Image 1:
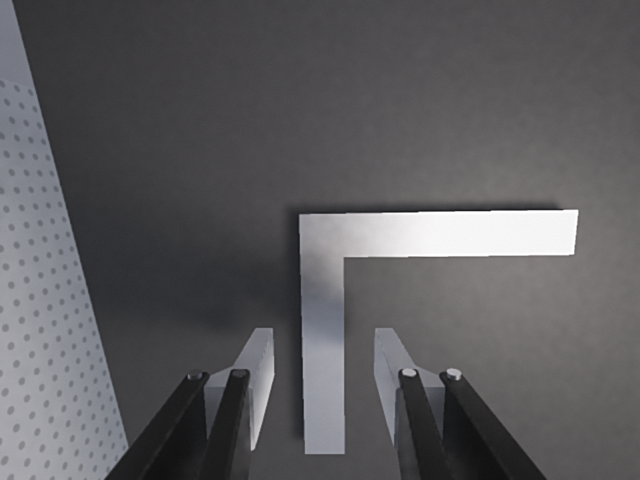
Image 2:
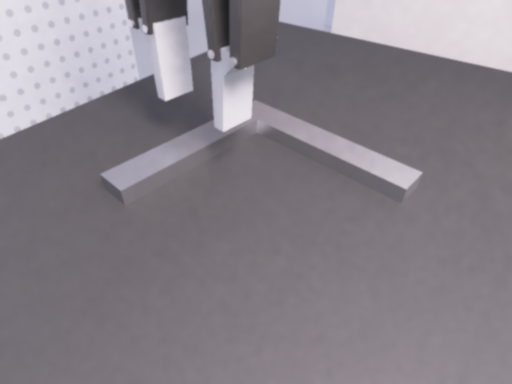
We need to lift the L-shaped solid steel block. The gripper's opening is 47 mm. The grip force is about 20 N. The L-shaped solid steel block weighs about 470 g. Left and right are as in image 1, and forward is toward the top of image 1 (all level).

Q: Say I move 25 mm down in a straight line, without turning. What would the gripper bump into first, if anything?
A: Nothing
